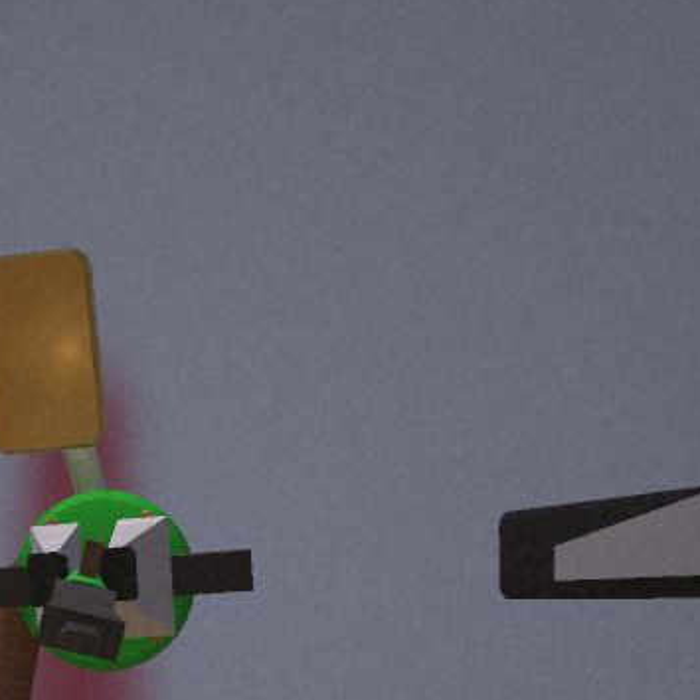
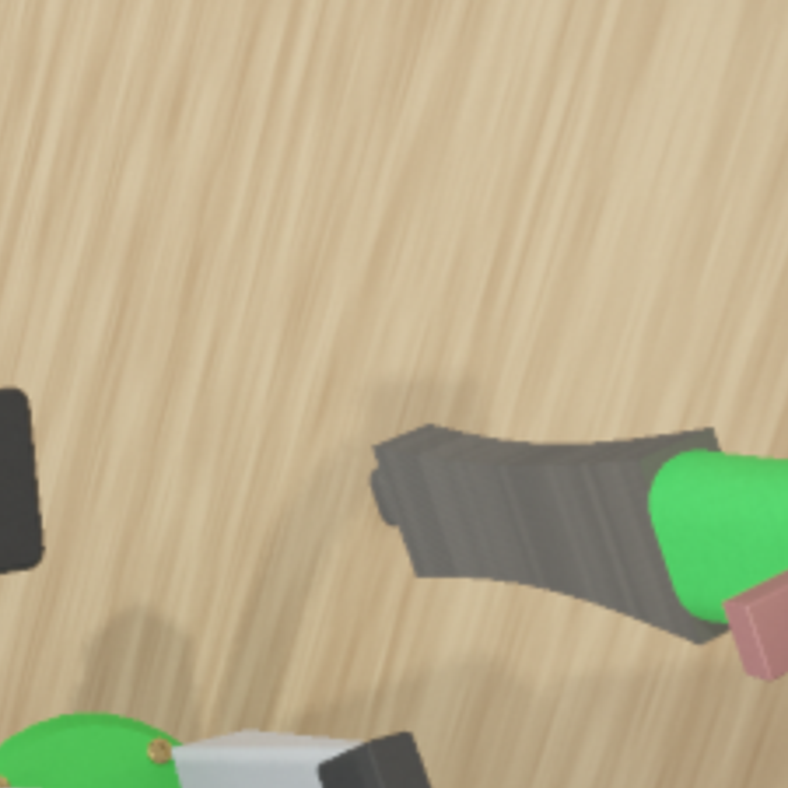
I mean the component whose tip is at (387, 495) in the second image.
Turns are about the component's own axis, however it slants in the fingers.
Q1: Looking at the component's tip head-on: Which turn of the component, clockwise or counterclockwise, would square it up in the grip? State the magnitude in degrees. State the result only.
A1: 18 degrees counterclockwise

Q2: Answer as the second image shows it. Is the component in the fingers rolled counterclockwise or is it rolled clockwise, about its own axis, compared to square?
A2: Counterclockwise

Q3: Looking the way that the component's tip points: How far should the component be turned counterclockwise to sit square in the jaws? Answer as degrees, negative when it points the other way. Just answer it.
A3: -18
